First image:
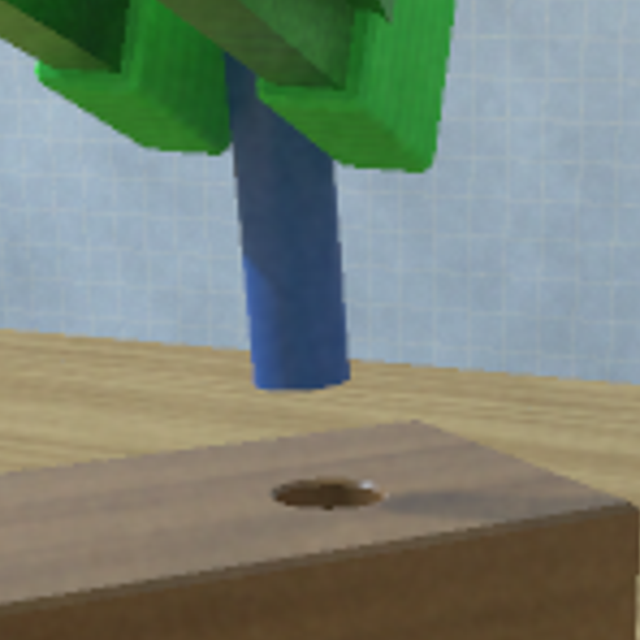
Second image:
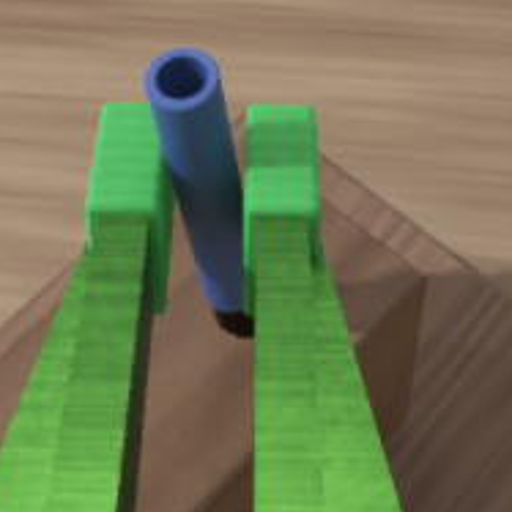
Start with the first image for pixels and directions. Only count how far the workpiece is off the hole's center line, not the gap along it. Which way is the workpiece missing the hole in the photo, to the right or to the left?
It's missing it to the left.
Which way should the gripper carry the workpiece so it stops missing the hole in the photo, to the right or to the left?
It should carry it to the right.
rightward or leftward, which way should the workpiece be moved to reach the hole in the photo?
rightward
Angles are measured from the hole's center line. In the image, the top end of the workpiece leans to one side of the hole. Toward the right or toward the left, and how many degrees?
Toward the left, 4°
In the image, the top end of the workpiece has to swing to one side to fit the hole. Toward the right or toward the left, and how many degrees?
Toward the right, 4°
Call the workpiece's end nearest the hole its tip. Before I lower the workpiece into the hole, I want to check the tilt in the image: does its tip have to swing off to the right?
No
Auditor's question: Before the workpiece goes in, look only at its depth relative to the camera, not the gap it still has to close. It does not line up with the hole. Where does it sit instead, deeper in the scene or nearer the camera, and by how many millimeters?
Nearer the camera, 1 mm
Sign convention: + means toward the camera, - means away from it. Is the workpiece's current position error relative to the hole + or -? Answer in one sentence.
The error is +.
